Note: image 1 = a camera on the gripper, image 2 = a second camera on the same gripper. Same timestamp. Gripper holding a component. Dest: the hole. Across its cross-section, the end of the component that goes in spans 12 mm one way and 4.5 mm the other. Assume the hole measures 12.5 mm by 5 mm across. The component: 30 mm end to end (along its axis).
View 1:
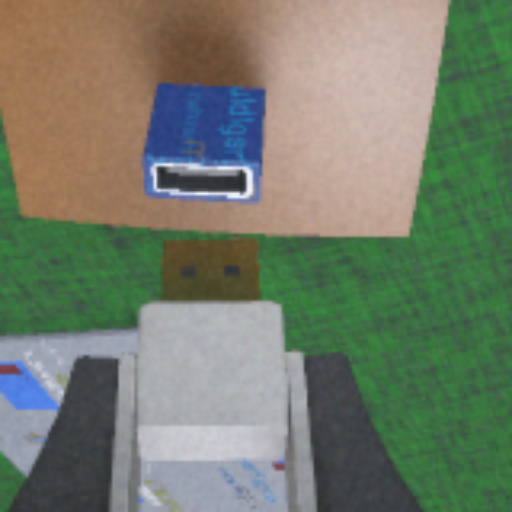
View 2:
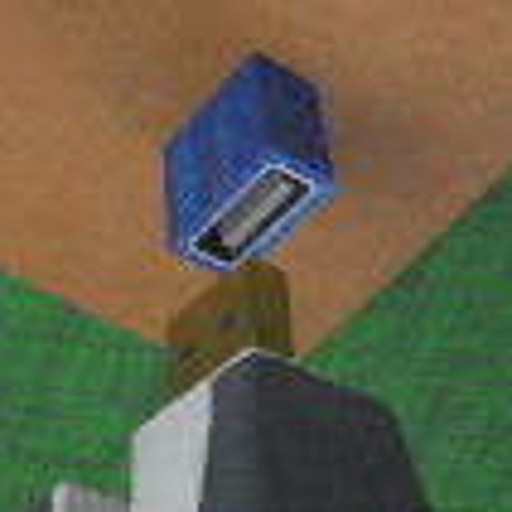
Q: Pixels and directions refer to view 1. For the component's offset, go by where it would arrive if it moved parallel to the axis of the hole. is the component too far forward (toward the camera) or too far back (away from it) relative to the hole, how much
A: too far back, 2.1 mm
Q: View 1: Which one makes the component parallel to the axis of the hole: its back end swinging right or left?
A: Left
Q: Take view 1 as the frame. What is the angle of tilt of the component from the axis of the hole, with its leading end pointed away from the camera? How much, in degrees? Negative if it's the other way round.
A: 2
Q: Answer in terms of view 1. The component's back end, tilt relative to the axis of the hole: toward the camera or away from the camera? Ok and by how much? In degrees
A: Toward, 2 deg
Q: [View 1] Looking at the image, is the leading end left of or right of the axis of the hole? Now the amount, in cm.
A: Right, 0.22 cm
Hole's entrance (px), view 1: [201, 180]
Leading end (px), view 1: [210, 249]
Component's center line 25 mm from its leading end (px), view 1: [212, 410]
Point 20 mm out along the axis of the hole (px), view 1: [186, 295]
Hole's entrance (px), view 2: [251, 217]
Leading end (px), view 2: [226, 297]
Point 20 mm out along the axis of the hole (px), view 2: [269, 371]
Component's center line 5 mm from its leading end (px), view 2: [227, 340]
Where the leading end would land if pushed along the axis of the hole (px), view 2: [219, 219]
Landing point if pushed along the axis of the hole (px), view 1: [216, 191]
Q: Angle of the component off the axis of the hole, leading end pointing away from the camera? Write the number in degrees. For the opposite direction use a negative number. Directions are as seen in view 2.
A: -5
